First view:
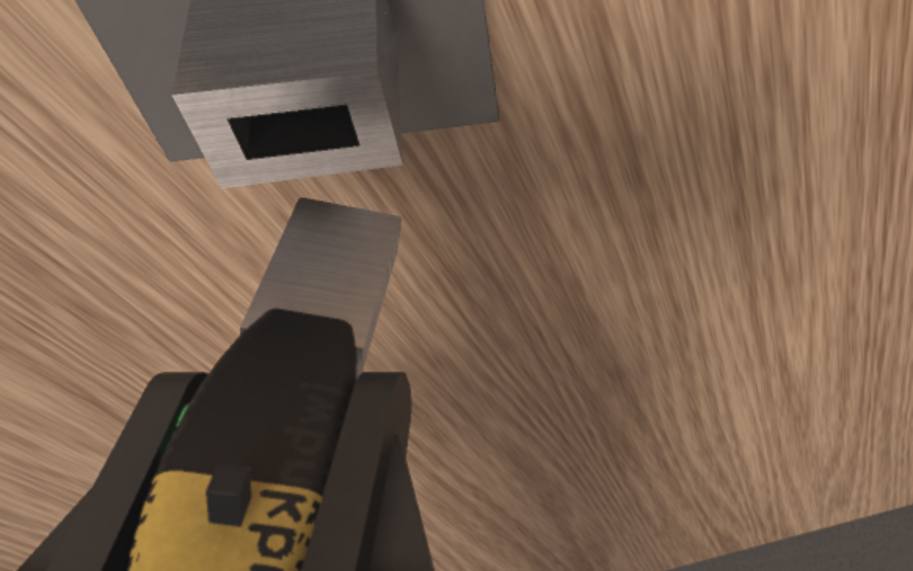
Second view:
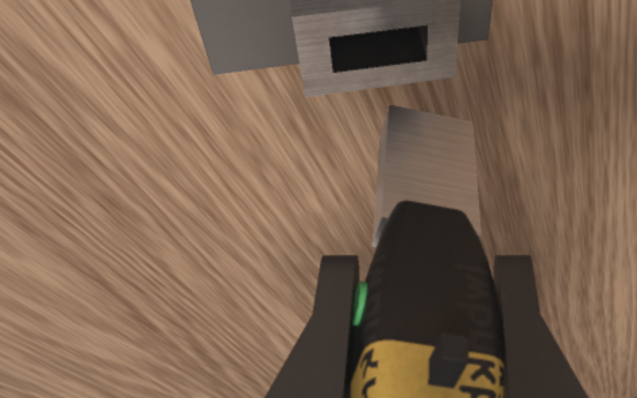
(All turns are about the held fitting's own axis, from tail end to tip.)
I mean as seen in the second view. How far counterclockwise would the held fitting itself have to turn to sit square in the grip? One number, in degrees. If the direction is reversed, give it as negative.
15

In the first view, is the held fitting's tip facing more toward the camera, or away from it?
Away
